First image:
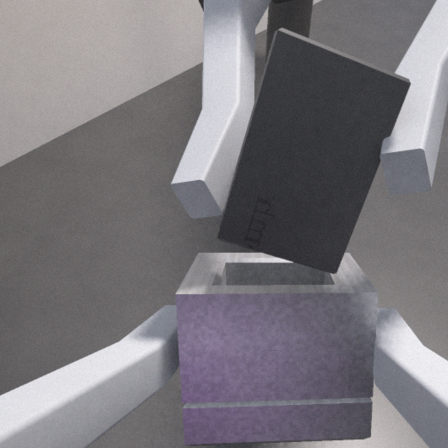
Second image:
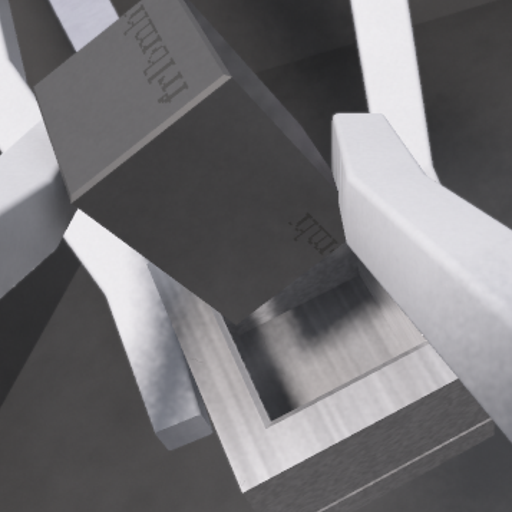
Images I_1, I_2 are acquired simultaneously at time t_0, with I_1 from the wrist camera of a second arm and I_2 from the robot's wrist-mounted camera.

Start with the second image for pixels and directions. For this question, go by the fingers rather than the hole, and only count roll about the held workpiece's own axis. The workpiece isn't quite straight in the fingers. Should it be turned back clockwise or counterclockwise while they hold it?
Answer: It should be turned back clockwise, 25 degrees.
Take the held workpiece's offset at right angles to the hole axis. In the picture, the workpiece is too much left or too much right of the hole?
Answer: Too much left
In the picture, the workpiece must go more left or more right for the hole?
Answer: More right
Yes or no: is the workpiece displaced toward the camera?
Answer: No
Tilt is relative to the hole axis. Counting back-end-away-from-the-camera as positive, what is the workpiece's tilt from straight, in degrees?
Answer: 6 degrees
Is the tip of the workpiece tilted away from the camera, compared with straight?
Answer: No
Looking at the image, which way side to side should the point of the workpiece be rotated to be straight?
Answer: Left
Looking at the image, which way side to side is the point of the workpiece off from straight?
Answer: Right
